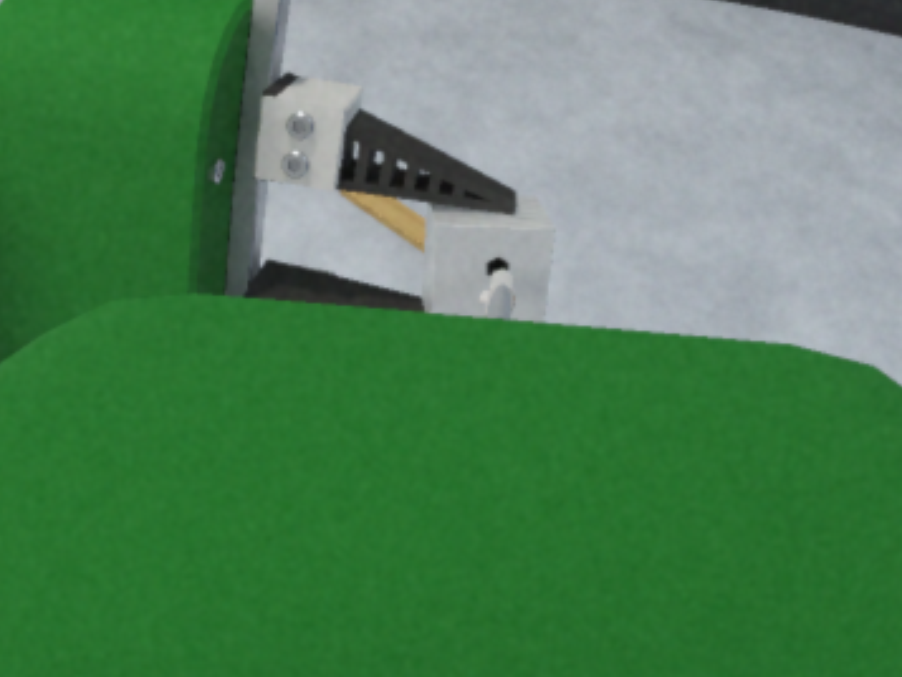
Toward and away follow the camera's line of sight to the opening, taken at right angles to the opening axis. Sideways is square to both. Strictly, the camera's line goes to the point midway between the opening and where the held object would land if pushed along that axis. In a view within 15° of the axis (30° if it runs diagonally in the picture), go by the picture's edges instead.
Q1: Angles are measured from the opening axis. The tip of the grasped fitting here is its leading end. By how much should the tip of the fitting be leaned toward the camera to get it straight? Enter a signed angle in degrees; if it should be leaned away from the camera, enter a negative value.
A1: 13°

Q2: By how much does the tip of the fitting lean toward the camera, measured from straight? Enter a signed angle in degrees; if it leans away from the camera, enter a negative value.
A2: -13°

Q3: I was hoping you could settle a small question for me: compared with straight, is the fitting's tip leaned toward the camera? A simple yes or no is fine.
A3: No

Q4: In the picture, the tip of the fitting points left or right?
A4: right

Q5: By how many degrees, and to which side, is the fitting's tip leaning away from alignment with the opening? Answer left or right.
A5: 7 degrees, right

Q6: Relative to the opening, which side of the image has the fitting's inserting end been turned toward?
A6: Right
